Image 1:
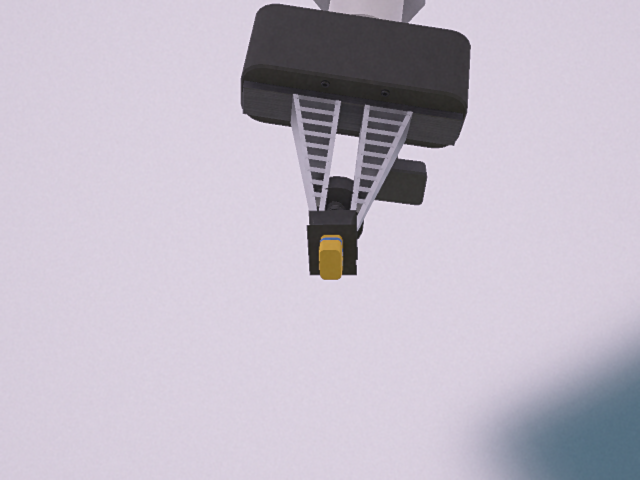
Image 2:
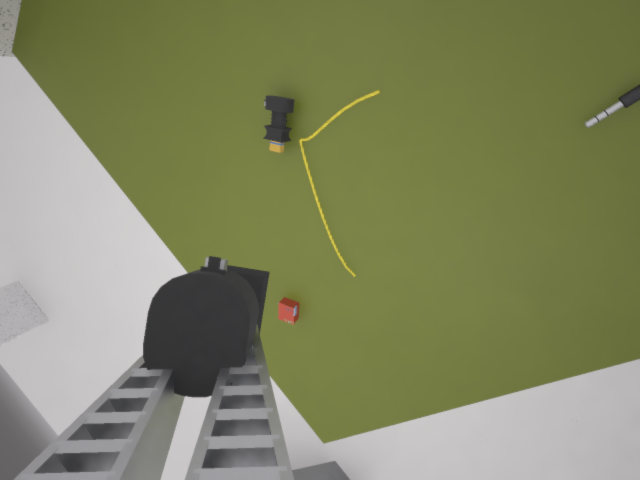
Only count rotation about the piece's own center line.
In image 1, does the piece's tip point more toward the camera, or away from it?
toward
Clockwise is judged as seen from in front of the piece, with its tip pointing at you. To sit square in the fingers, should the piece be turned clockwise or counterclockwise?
clockwise
